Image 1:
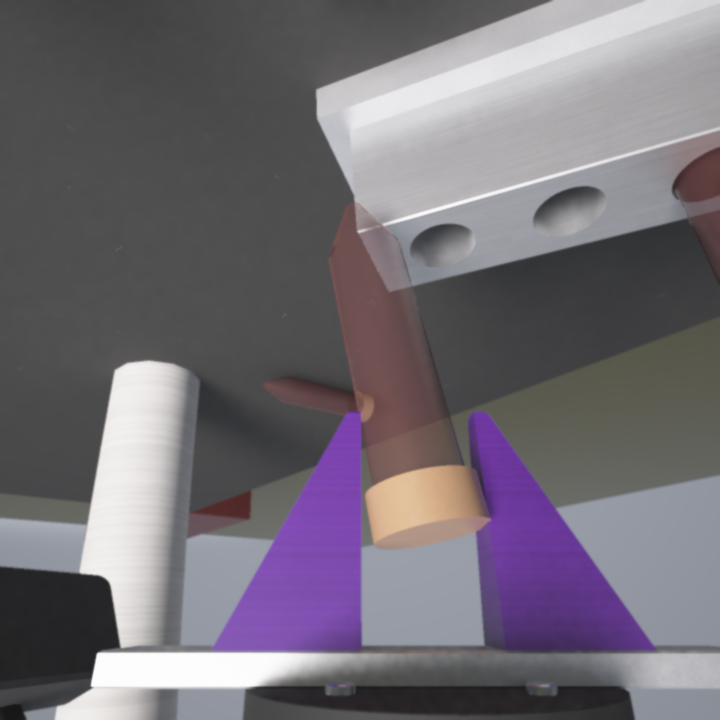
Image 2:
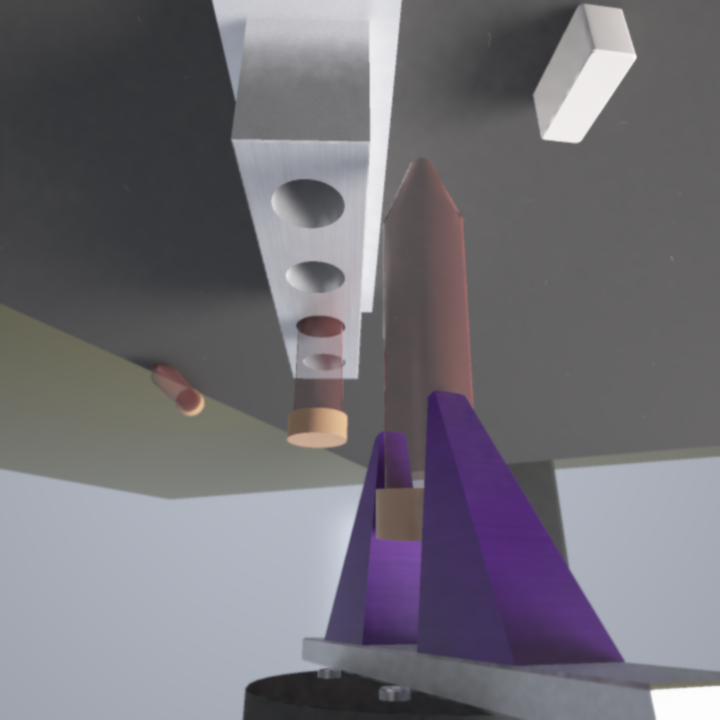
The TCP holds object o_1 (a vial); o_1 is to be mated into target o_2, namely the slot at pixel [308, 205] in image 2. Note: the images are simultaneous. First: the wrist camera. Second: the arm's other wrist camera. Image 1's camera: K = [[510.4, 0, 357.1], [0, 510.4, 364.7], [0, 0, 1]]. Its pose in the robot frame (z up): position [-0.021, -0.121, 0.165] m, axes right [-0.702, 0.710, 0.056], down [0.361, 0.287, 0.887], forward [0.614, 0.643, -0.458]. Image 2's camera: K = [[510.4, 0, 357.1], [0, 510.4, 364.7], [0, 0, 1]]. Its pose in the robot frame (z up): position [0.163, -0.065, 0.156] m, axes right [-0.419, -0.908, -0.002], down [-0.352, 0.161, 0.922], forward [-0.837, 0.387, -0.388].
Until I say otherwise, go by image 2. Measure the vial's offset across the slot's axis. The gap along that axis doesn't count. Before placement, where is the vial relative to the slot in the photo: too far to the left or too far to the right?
It's too far to the right.

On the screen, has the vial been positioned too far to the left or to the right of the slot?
It has been positioned too far to the right.

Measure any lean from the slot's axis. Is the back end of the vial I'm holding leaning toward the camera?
No.

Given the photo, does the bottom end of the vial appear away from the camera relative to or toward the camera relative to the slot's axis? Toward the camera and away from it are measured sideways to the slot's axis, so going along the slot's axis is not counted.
toward

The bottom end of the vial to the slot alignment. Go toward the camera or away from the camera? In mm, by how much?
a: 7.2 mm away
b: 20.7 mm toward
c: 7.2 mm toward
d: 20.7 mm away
d
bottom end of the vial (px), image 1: (354, 209)
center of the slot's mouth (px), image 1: (442, 246)
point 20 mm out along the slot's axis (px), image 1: (450, 293)
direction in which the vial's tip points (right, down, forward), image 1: [-0.17, -0.86, 0.49]
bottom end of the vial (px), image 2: (420, 164)
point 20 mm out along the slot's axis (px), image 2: (305, 258)
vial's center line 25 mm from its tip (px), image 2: (422, 246)
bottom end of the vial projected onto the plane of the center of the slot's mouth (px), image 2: (419, 154)
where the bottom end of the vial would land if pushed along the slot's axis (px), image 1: (353, 200)
